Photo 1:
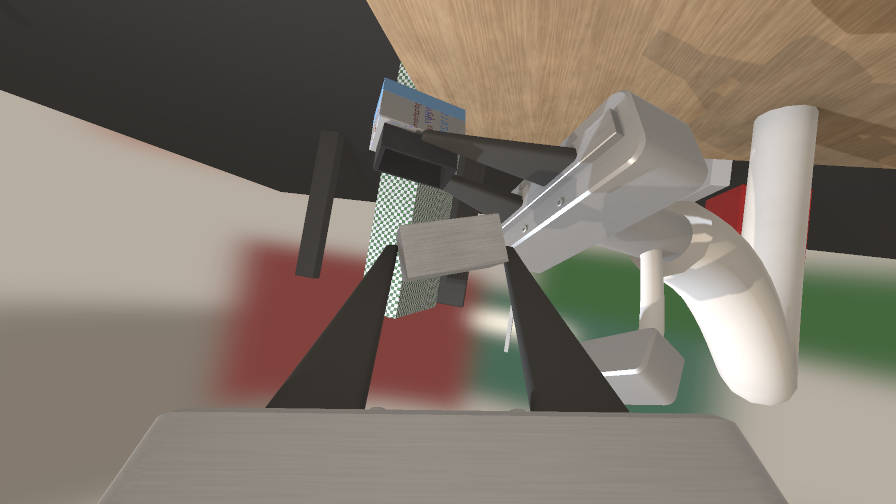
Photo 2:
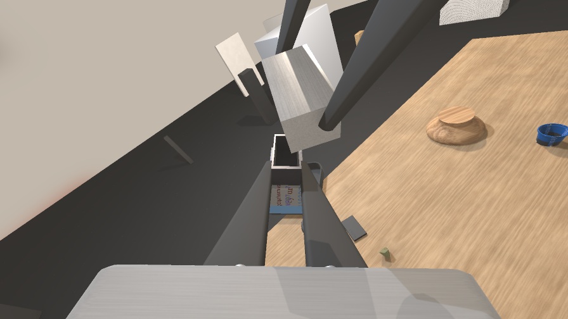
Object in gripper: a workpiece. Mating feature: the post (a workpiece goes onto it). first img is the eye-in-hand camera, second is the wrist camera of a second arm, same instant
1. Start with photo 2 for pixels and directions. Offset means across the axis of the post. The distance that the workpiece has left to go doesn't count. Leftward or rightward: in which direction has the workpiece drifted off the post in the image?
Rightward
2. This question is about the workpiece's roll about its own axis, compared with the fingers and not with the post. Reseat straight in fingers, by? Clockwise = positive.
-13°
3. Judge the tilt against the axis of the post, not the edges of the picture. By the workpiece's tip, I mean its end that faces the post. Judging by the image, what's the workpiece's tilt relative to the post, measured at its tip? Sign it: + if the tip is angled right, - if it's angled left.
12°
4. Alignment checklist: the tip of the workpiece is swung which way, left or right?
right
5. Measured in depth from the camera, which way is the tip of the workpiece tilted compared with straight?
Away from the camera
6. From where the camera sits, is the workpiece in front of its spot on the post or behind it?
in front
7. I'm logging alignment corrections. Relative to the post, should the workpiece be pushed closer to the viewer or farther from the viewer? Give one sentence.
It should be pushed farther from the viewer.
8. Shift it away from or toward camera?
Away
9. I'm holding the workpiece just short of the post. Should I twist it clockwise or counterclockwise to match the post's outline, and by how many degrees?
Clockwise, 12 degrees.
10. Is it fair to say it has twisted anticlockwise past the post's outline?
Yes
